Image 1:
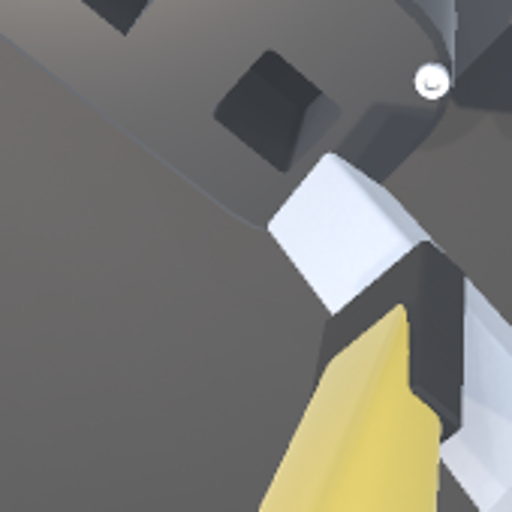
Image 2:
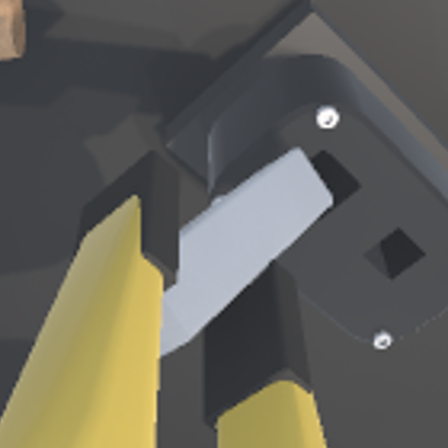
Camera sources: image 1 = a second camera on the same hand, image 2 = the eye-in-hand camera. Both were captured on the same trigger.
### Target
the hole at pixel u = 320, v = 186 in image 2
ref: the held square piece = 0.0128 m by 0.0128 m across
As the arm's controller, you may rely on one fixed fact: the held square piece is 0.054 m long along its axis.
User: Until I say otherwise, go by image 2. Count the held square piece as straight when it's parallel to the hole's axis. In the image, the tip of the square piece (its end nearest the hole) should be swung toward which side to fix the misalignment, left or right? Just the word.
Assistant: left
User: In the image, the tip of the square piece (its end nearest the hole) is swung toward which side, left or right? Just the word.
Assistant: right
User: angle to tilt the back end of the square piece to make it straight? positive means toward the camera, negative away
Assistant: -16°
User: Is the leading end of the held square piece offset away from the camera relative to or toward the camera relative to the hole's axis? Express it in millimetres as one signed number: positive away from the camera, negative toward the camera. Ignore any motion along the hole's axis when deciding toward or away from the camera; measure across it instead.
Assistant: -9
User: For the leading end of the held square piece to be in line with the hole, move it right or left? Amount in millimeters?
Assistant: Right, 6 mm
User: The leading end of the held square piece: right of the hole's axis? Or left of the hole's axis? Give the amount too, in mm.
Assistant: Left, 6 mm
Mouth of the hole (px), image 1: (277, 113)
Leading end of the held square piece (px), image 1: (330, 211)
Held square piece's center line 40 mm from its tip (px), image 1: (489, 402)
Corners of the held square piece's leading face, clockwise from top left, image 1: (328, 149), (393, 194), (332, 267), (264, 228)
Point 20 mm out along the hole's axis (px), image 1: (254, 181)
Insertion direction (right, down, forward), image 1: [0.00, -0.59, 0.81]
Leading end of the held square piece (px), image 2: (292, 189)
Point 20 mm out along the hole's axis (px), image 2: (333, 240)
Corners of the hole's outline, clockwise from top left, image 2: (277, 186), (323, 148), (363, 185), (318, 221)
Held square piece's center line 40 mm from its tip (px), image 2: (186, 277)
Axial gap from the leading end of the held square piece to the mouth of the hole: 13 mm
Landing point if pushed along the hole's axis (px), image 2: (286, 154)
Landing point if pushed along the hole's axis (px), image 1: (340, 164)
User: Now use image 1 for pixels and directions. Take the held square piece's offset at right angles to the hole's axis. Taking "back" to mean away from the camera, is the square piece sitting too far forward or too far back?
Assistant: too far back
